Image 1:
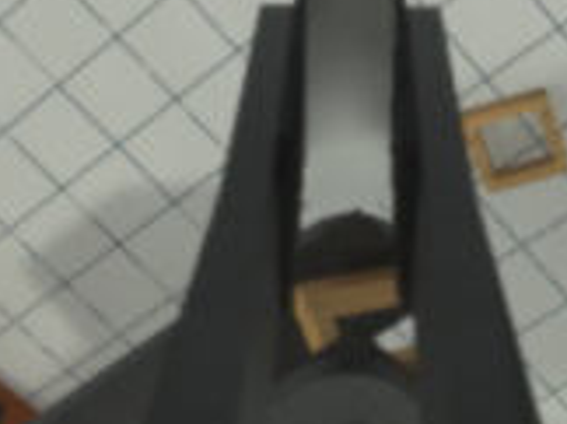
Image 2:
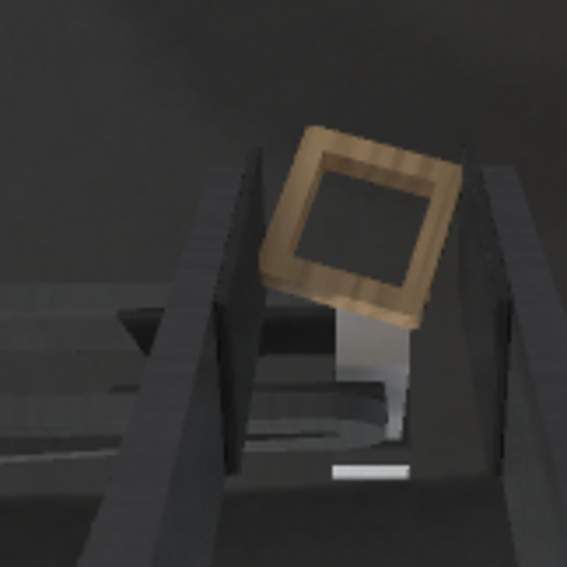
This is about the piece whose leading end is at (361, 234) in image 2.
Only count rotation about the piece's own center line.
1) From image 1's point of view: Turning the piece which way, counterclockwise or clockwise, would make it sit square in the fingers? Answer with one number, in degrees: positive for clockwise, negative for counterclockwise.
+18
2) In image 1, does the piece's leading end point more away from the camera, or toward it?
Toward
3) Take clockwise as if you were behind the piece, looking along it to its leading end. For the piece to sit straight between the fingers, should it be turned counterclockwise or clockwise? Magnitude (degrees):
Counterclockwise, 18°
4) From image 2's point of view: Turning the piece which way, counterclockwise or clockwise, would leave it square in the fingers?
Counterclockwise
